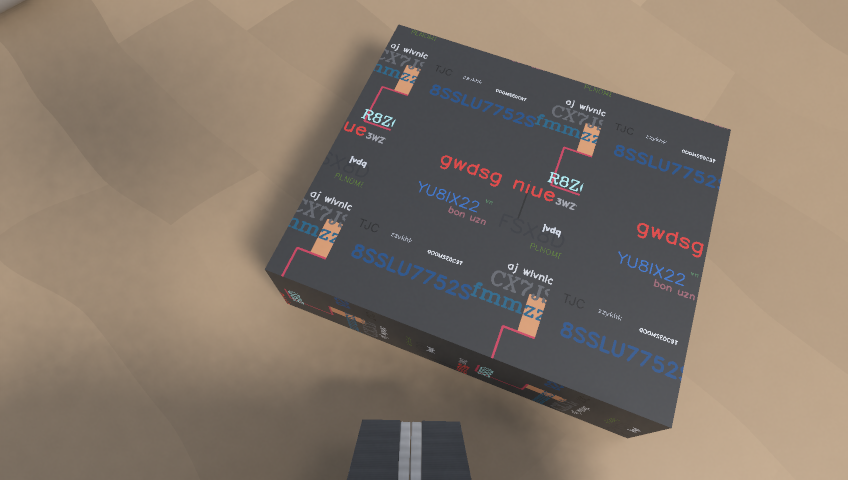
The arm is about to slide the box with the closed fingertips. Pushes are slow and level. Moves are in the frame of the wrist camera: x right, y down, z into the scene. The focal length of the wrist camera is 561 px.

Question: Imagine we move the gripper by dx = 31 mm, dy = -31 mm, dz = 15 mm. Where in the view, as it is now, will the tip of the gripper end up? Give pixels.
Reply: [535, 298]

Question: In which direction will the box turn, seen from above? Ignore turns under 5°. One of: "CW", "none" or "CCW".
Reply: CCW

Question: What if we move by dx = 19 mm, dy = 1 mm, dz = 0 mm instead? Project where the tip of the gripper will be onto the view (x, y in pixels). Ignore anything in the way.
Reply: [492, 446]
